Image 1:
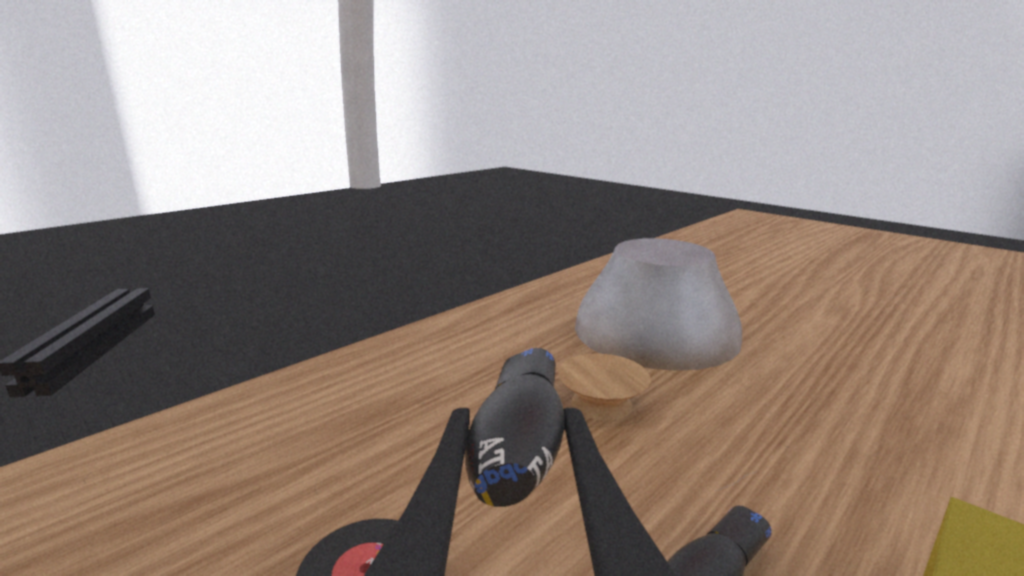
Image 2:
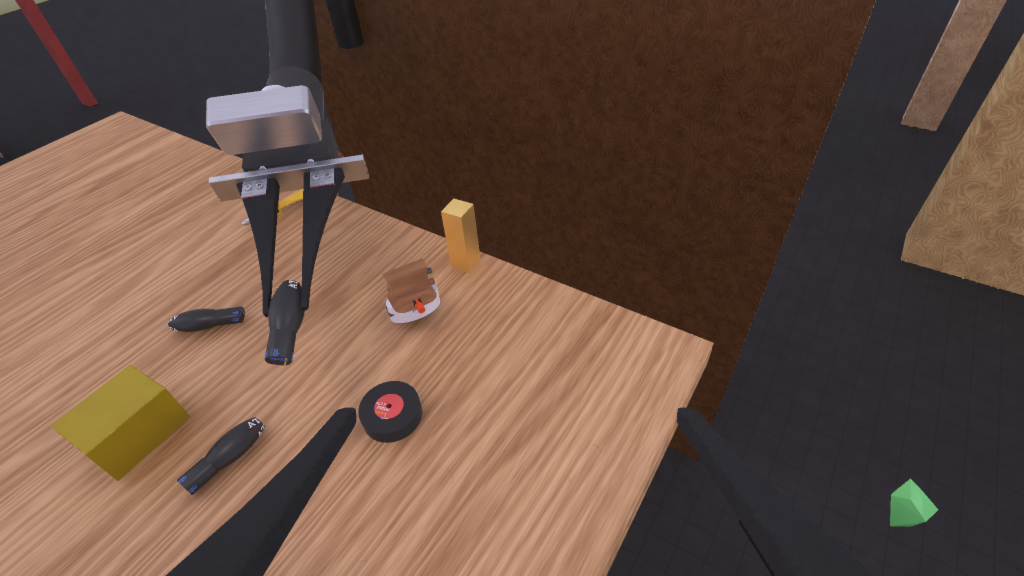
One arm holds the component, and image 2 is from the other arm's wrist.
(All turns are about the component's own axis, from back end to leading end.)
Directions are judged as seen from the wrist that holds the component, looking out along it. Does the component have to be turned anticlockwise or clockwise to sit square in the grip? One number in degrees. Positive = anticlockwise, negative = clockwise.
-24
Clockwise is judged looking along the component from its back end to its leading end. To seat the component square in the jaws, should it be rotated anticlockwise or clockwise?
clockwise
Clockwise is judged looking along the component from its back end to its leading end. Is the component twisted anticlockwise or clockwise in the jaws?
anticlockwise
